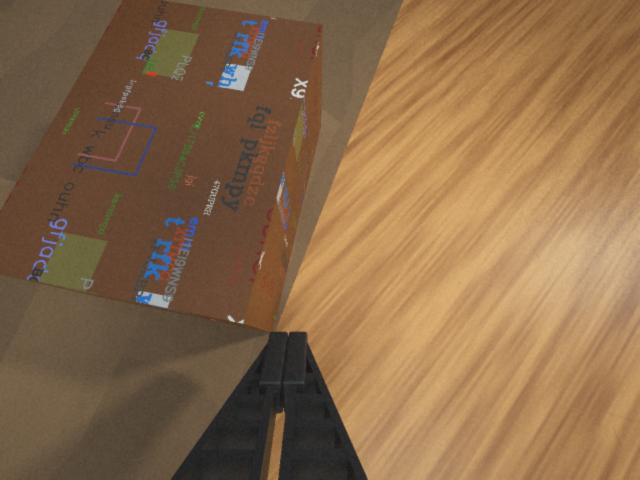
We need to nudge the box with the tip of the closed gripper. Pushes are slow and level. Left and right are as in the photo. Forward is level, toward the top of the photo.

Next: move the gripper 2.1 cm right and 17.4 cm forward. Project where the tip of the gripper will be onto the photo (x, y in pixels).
(338, 7)

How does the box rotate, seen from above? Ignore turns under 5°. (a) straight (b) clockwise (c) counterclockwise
a
